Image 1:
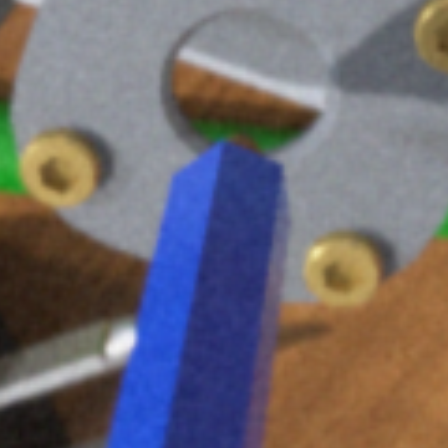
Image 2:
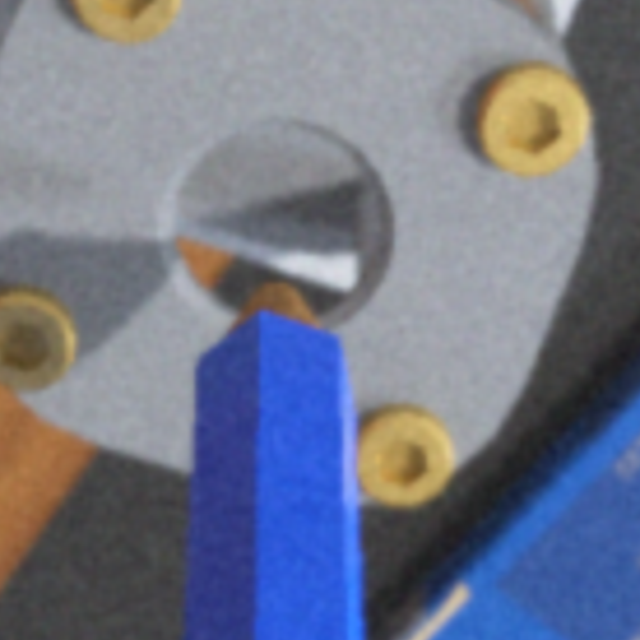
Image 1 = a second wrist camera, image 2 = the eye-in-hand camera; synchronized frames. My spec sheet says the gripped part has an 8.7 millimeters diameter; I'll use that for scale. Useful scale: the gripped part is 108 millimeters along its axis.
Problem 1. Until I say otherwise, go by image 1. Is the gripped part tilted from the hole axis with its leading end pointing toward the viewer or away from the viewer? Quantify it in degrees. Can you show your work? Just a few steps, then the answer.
Leading end at [243, 137]
30 mm back along its center line: [209, 326]
If it were straight, that would be at [210, 367]
The difference has a component of 39.9 px toward the viewer
At about 13.69 px/mm, that's 39.9 / 13.69 = 2.9 mm
Its rear end leans asin(2.9 / 30) = 6° that way, so its leading end points away from the viewer
=> Away, 6°
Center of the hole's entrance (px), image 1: [249, 91]
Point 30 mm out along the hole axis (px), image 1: [219, 306]
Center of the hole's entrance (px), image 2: [276, 233]
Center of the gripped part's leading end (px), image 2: [275, 278]
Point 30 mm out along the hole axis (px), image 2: [270, 479]
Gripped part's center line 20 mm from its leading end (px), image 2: [275, 479]
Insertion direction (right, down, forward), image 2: [-0.01, -0.62, 0.79]
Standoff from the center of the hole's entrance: 6.8 mm
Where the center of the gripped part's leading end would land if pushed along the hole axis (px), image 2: [277, 229]
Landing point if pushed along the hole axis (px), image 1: [249, 94]
